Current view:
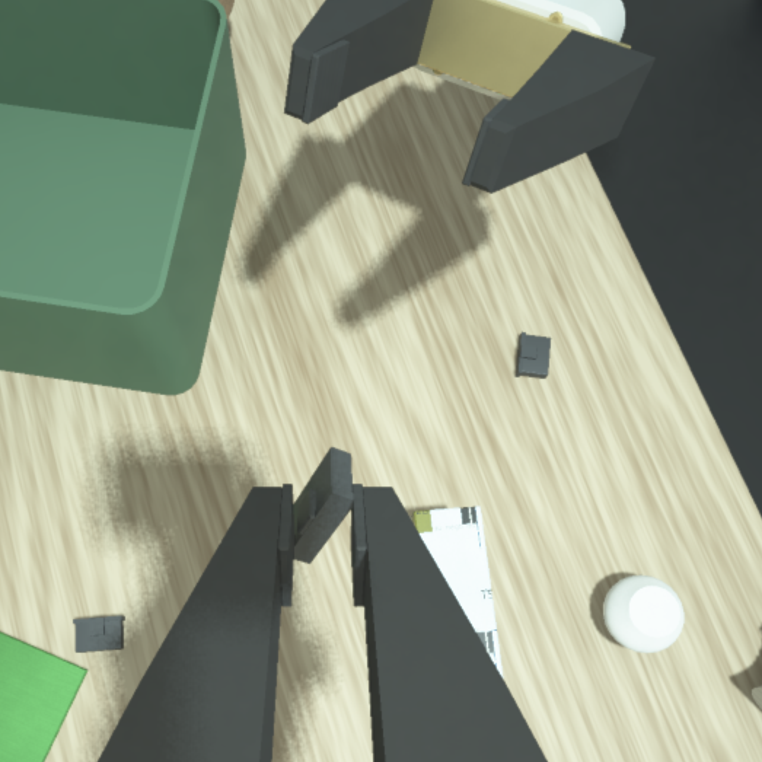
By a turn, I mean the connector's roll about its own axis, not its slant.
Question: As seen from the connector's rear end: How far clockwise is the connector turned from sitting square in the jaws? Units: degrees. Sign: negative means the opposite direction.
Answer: 25.7

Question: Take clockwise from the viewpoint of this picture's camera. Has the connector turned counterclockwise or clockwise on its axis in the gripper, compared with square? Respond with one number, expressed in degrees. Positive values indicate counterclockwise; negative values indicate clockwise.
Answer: -25.7

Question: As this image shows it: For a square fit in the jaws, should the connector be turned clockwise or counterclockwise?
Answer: Counterclockwise
